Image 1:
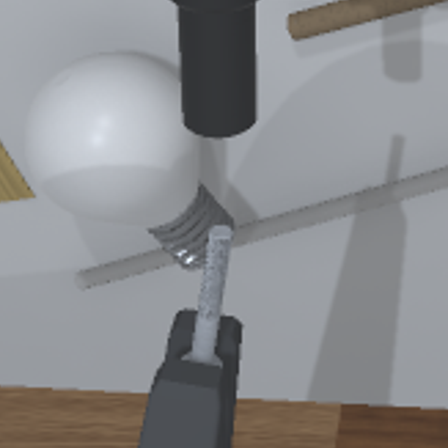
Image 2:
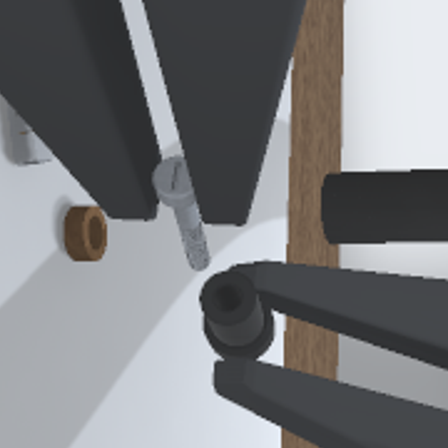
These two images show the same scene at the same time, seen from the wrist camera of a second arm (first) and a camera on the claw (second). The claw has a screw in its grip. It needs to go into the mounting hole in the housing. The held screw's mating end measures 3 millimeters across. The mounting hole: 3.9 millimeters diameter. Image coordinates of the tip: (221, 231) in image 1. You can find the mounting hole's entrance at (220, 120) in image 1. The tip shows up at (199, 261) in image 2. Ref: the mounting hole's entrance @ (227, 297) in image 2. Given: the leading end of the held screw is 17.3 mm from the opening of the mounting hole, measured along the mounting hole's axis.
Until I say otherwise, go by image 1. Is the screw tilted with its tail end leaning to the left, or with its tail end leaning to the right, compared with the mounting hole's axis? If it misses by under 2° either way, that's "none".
left
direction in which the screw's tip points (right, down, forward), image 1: [0.20, -0.89, -0.42]
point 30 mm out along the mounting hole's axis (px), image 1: (226, 325)
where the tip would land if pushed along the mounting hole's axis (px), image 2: (213, 291)
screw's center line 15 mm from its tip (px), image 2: (186, 212)
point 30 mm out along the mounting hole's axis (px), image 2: (204, 241)
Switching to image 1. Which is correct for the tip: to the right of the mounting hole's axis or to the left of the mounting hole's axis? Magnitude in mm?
0 mm
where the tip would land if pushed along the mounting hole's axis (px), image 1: (217, 110)
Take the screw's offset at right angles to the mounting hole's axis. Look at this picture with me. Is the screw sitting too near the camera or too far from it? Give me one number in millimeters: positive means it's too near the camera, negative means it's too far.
-2 mm
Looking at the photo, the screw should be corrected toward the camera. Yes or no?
Yes
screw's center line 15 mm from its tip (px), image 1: (206, 325)
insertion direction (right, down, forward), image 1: [0.05, -0.91, -0.42]
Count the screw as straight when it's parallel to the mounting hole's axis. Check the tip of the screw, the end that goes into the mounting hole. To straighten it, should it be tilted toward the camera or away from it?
Away from it
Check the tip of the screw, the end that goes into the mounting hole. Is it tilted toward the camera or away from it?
Toward the camera
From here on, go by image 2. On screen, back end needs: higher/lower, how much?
Lower, 8.8°
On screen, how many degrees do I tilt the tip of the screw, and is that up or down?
8.8°, up
